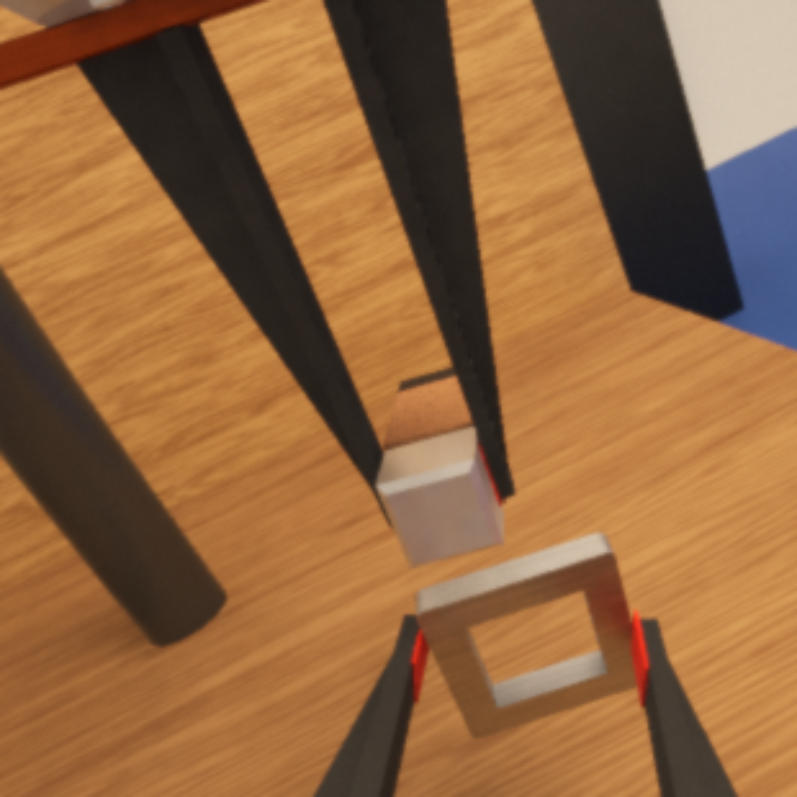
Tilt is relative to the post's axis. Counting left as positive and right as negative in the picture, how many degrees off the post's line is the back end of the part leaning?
-8°
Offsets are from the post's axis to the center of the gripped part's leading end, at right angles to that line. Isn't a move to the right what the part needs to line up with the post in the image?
No
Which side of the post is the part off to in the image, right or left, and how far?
Right, 20 mm
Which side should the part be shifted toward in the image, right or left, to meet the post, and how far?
Left, 20 mm
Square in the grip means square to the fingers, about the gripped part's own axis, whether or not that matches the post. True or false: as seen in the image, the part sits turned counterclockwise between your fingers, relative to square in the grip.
True
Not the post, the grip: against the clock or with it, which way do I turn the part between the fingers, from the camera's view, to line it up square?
with
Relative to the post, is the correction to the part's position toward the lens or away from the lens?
Toward the lens
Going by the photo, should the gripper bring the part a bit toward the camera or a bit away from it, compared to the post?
A bit toward the camera, 10 mm.
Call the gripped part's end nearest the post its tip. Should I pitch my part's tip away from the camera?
Yes.
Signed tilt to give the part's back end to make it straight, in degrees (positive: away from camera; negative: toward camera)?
-6°
